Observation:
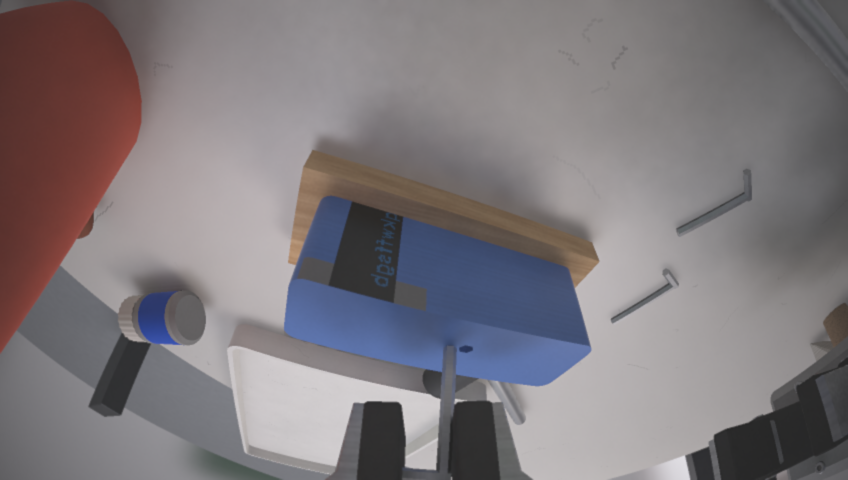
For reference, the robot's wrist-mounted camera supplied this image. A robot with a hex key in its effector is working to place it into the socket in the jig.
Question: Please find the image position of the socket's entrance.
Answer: x=465, y=349
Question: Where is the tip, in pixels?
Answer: x=450, y=347
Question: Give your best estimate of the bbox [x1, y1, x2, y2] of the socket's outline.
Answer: [458, 345, 473, 352]
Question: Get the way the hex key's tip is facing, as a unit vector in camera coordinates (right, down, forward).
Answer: [0.07, -0.76, 0.64]
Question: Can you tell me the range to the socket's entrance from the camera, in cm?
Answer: 9.1 cm
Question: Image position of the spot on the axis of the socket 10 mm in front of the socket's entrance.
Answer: x=467, y=386
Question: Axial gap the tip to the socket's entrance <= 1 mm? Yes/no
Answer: yes
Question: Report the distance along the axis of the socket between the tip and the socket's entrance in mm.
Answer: 0.3 mm
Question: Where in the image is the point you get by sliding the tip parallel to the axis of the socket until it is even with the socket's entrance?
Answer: x=450, y=346
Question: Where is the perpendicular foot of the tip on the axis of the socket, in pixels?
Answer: x=466, y=350
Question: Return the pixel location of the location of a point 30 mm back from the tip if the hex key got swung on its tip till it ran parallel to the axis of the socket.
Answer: x=450, y=472
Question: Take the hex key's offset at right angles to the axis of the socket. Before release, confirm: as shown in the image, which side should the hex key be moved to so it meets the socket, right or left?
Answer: Right
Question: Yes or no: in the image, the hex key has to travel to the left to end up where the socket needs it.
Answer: No
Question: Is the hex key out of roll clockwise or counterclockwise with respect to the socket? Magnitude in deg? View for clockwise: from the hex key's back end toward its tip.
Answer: Can't tell exactly from this view: probably between 3° clockwise and 32° counterclockwise. A closer look or another angle would help.
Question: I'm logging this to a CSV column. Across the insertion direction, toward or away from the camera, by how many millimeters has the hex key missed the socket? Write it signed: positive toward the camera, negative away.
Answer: 1.6
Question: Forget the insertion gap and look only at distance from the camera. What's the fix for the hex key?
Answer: Move it away from the camera.
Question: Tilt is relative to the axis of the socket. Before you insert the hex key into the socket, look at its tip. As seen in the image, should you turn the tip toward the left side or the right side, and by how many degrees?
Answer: The left side, 3 degrees
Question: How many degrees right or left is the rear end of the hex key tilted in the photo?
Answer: 3° left.
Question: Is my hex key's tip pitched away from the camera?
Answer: No.
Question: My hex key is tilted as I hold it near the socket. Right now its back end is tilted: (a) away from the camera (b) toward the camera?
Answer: a
